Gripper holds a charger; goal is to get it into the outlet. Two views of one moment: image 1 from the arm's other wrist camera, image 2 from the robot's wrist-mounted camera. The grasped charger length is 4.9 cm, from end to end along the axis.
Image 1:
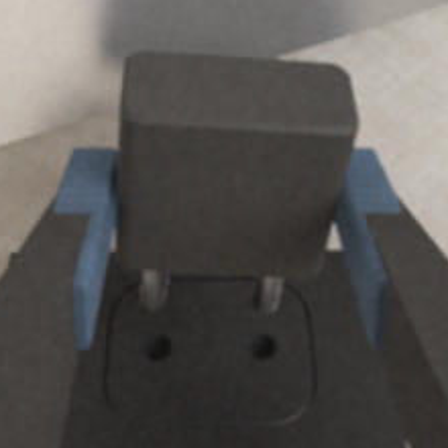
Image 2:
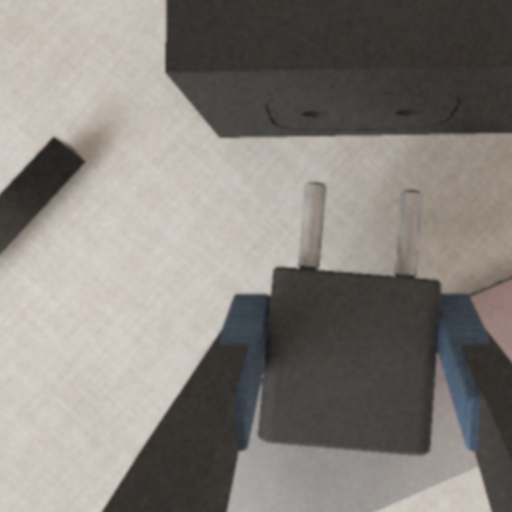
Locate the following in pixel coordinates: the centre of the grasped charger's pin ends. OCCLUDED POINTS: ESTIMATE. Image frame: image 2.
[363, 187]
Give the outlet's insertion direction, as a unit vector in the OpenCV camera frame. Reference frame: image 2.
[-0.02, -0.99, 0.10]
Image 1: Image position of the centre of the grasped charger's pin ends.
[208, 302]
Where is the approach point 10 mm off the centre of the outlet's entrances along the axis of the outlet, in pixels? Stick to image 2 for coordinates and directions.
[362, 162]
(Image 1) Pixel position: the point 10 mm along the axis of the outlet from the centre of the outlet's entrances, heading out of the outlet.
[208, 314]
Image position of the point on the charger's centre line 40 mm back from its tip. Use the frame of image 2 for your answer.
[347, 393]
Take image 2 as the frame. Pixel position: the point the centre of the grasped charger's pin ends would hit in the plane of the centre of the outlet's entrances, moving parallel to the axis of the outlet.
[362, 111]
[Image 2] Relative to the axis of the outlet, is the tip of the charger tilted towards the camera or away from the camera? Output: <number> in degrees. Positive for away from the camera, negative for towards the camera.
0
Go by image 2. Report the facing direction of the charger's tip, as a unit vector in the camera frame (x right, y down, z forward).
[0.08, -0.99, 0.10]
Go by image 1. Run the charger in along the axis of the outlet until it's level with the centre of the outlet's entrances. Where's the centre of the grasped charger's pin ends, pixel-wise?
[209, 352]
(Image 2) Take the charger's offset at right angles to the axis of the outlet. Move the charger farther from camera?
Yes
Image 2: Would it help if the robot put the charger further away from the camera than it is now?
Yes
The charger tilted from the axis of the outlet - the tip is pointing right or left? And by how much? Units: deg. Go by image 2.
Right, 6°
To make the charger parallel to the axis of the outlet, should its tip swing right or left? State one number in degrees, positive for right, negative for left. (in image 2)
-6
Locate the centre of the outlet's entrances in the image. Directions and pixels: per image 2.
[361, 113]
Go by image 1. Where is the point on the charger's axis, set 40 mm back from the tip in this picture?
[233, 134]
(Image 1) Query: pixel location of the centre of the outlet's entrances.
[209, 346]
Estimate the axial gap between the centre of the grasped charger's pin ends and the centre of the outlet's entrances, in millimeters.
15 mm
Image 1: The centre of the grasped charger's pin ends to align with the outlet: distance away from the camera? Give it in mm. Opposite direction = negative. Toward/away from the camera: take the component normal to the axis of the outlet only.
1
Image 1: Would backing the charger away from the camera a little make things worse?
No
